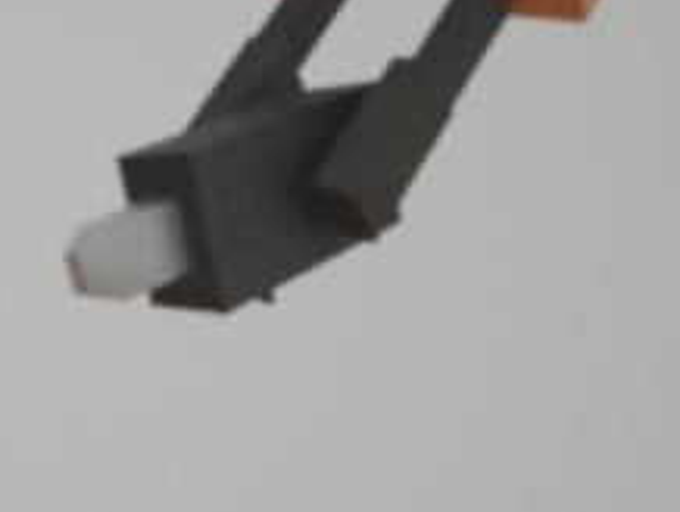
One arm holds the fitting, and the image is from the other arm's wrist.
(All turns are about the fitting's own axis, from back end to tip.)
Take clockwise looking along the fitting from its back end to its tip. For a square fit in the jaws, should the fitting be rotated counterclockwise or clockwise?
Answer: Counterclockwise
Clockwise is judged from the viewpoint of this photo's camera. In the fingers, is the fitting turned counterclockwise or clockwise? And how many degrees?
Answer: Counterclockwise, 16°
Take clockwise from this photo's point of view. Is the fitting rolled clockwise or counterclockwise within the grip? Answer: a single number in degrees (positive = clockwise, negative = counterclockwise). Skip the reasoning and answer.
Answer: -16
